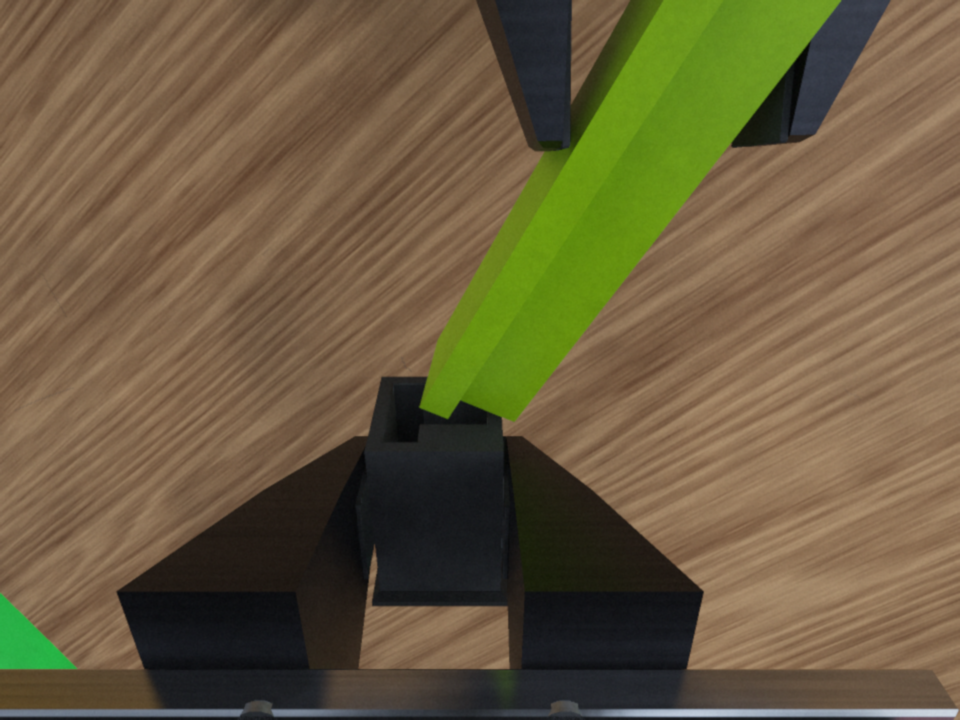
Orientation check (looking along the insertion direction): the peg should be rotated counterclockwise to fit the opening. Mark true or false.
True

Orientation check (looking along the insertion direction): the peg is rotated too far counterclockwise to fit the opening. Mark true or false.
False

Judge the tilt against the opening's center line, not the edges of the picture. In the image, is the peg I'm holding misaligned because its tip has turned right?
No

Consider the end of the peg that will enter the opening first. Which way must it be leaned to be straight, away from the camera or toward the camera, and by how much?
Toward the camera, 16°

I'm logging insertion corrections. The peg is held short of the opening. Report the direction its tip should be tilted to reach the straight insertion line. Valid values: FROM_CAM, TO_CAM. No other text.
TO_CAM

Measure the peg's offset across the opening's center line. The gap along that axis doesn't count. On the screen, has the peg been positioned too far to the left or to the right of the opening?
It has been positioned too far to the right.
